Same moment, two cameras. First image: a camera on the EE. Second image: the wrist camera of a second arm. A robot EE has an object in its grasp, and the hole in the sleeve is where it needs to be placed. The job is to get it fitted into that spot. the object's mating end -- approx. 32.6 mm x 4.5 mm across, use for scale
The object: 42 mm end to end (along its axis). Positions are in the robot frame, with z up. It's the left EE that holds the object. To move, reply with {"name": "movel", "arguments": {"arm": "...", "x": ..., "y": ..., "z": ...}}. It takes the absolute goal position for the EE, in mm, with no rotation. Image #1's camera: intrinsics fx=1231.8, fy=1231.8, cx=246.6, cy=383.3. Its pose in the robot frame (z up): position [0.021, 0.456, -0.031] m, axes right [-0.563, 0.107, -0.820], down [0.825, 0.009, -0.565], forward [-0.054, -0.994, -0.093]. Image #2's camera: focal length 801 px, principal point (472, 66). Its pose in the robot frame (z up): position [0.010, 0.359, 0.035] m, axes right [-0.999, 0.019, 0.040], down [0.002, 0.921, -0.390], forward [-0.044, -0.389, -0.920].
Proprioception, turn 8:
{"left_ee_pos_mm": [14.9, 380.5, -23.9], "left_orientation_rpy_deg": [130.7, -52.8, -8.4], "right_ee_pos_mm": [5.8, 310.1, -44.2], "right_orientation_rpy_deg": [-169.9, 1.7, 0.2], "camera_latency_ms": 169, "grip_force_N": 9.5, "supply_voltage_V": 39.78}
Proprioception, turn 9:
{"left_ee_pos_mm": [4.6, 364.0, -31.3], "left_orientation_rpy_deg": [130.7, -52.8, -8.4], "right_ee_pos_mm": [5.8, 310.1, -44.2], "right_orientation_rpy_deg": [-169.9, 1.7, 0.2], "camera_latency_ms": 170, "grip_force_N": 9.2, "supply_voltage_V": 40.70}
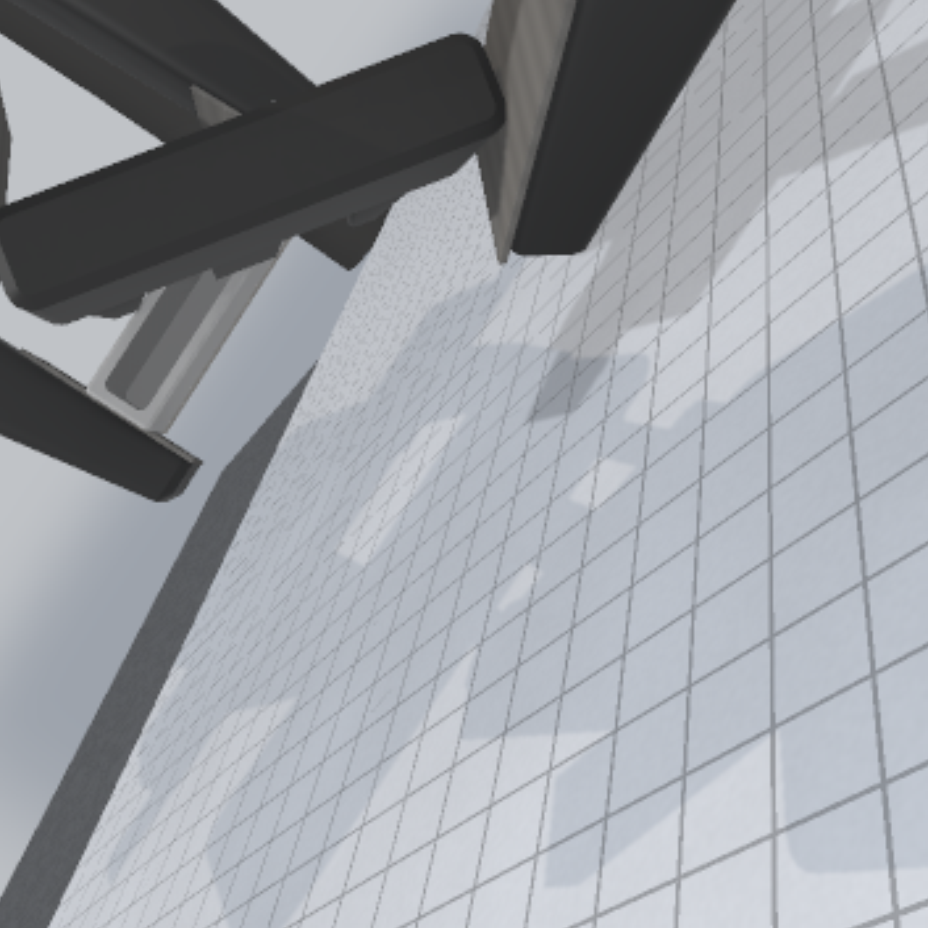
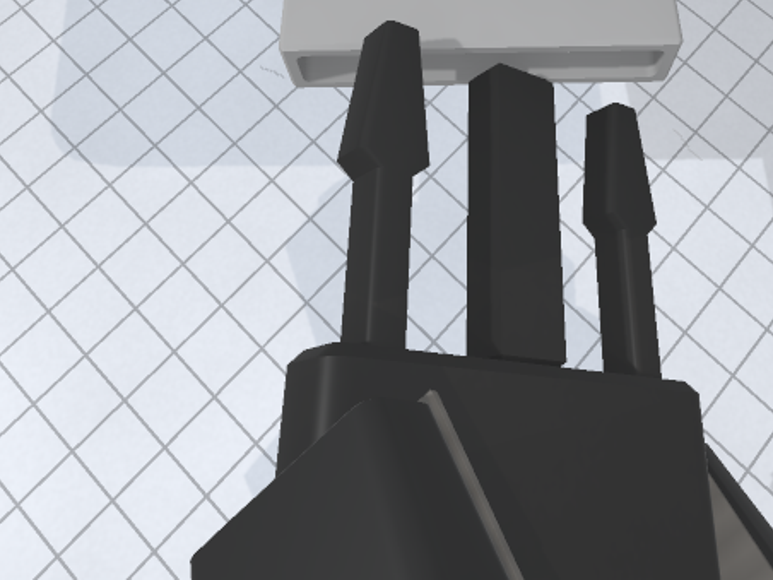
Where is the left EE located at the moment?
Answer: [4.6, 364.0, -31.3]
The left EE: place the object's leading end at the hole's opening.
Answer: {"name": "movel", "arguments": {"arm": "left", "x": 7.4, "y": 363.5, "z": -29.9}}
